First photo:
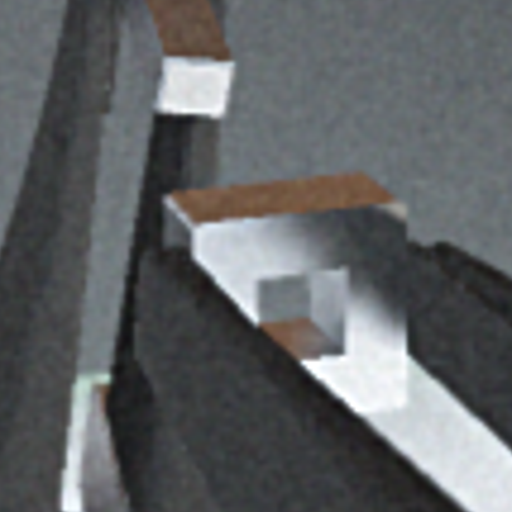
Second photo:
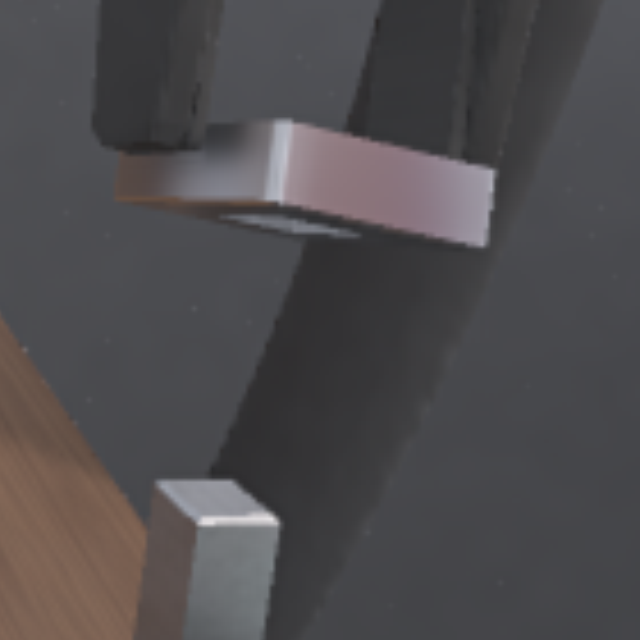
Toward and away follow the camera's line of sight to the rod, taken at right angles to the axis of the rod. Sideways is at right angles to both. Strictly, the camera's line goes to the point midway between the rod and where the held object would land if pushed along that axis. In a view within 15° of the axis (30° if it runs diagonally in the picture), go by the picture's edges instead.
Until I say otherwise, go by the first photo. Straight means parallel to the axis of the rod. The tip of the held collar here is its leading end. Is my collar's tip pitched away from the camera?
Yes.

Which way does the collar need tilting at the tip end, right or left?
Right

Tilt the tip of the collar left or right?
Right

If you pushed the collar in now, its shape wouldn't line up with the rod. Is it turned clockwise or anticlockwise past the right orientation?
It's turned anticlockwise past it.

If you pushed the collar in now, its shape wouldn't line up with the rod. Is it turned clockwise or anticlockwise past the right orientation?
It's turned anticlockwise past it.

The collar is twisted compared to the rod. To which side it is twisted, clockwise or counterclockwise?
Counterclockwise

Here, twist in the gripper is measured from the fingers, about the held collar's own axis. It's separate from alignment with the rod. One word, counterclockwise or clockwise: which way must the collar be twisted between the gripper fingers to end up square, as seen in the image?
clockwise

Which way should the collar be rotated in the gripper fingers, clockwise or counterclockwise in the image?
Clockwise

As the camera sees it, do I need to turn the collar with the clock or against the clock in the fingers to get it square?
with

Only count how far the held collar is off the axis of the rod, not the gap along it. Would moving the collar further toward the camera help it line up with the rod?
Yes

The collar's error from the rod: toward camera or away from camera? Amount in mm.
Away from camera, 2 mm.
